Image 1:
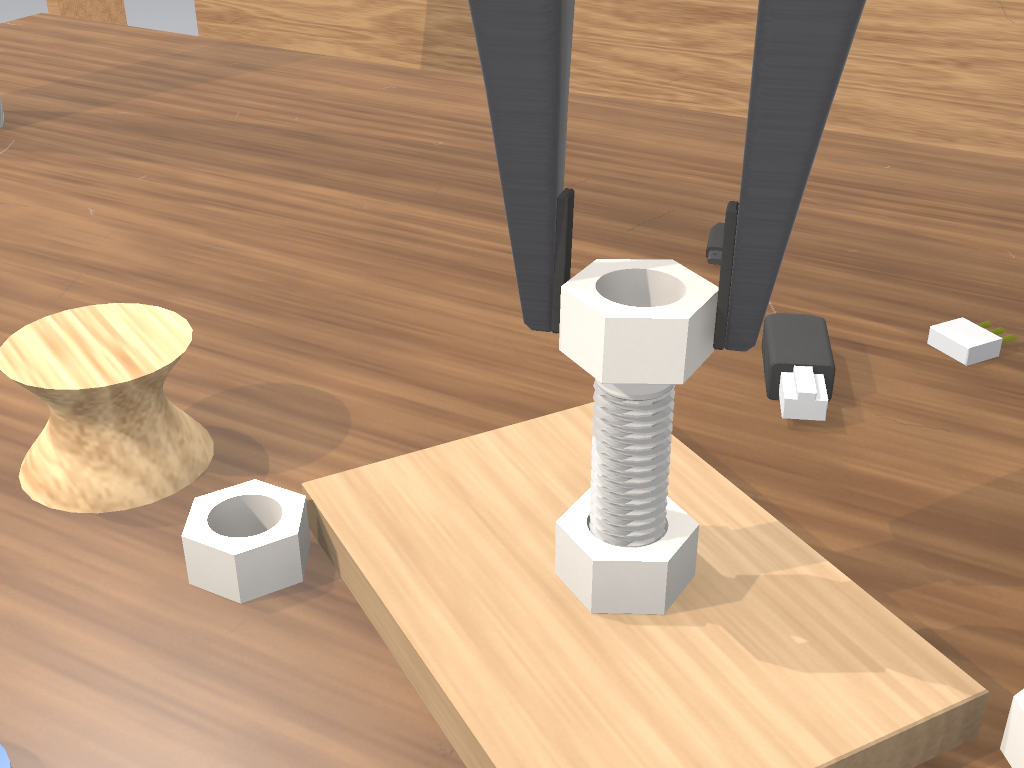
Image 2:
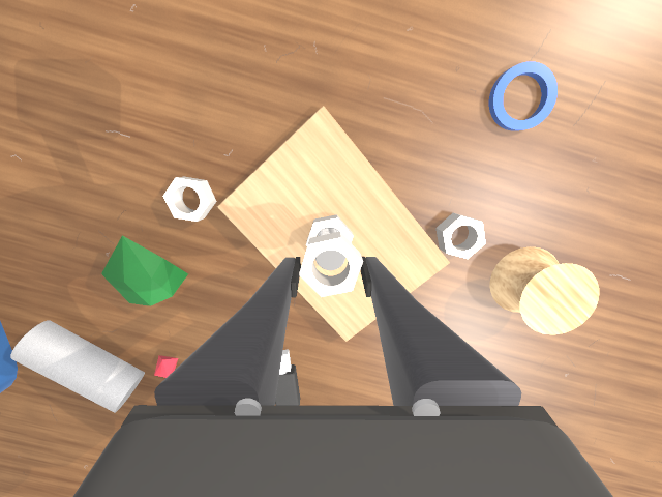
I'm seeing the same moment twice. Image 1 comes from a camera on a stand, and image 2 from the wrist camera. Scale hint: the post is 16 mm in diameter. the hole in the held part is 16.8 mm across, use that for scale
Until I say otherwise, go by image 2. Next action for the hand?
It's lined up and straight, so guide it straight on.
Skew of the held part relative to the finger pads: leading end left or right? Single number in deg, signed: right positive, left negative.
+1
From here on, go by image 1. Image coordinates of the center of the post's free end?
(634, 376)
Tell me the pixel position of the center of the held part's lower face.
(636, 351)
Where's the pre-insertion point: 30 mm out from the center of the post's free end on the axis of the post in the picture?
(642, 231)
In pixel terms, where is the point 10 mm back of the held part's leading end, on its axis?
(639, 304)
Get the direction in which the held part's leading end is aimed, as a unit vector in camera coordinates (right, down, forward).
[-0.01, 0.87, 0.49]
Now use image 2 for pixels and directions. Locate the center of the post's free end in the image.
(330, 256)
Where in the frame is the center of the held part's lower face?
(330, 259)
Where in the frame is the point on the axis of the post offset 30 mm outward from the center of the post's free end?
(331, 276)
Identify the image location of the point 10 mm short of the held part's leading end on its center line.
(330, 265)
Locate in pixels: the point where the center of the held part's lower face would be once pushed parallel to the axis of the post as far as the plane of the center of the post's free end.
(330, 256)
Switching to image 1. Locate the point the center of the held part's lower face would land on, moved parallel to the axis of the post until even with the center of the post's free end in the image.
(635, 376)
